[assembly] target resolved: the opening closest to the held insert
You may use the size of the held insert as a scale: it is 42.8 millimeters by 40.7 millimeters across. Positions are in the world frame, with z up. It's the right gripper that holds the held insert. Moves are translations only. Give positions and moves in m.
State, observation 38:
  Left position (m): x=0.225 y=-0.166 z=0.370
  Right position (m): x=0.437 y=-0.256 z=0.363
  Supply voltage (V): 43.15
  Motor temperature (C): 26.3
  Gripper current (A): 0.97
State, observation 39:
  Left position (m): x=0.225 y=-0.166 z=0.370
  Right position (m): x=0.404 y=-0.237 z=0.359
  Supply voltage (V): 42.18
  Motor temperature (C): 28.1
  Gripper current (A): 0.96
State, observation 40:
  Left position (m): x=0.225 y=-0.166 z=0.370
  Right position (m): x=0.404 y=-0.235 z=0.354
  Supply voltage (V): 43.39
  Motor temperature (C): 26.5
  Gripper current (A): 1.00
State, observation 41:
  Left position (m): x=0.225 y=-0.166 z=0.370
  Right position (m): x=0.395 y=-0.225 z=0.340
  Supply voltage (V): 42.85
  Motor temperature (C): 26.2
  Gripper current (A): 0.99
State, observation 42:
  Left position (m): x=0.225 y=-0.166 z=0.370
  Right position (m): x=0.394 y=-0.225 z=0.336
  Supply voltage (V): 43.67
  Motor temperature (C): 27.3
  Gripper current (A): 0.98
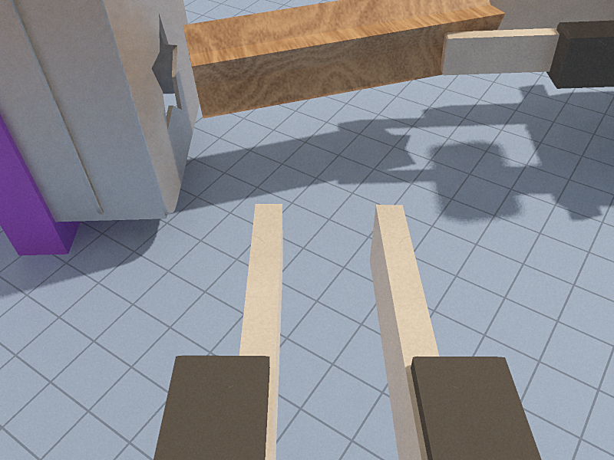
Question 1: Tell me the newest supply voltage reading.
43.67 V
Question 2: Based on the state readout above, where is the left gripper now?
x=0.225 y=-0.166 z=0.370
